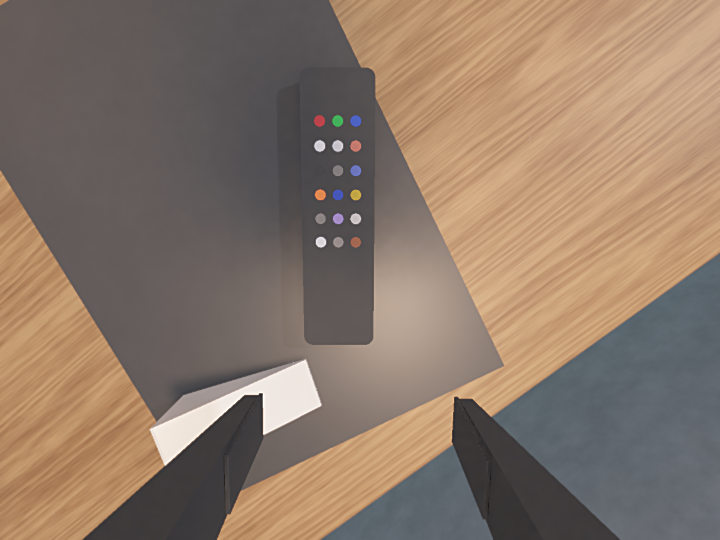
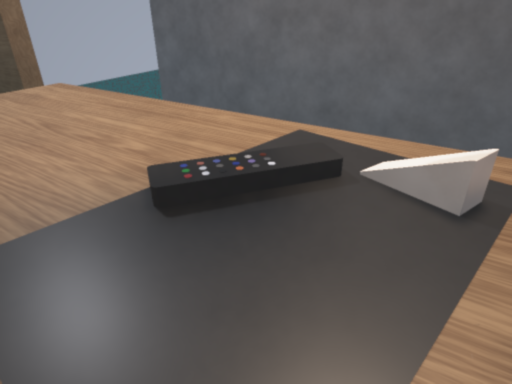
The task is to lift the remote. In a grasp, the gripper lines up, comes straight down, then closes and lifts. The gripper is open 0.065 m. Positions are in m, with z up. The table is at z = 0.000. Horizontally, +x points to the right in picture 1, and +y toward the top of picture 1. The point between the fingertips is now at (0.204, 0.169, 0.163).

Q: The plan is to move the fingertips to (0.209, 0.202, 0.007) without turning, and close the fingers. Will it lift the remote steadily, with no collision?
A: No.

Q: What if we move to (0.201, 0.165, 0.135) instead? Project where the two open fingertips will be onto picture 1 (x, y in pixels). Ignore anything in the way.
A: (274, 391) and (430, 394)
